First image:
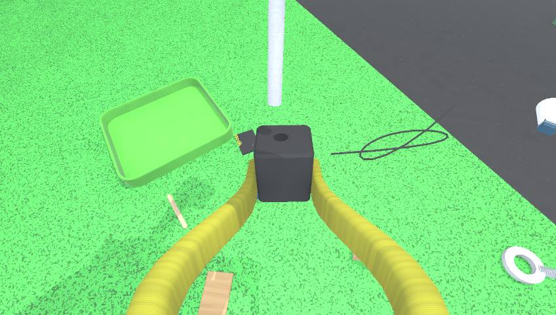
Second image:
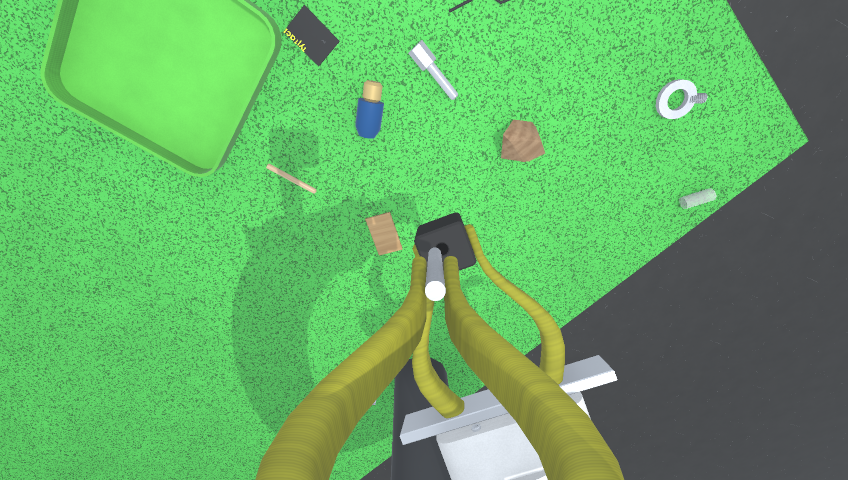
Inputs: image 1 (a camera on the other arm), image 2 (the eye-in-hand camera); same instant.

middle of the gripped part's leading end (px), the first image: x=274, y=103
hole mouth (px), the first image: x=280, y=136
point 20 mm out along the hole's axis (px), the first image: x=280, y=95
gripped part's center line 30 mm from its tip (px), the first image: x=276, y=24
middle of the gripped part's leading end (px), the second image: x=434, y=253
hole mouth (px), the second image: x=441, y=249
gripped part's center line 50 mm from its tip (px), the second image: x=435, y=277
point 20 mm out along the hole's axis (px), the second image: x=442, y=260
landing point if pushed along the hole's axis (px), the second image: x=435, y=245
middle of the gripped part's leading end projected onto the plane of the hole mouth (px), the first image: x=275, y=132
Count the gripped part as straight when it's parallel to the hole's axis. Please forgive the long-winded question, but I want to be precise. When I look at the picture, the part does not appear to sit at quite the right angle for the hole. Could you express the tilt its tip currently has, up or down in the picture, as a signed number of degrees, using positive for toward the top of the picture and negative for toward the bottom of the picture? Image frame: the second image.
-6°
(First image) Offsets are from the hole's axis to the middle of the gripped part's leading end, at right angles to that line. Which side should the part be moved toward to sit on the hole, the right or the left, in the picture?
right
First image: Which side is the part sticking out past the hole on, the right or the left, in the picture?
left
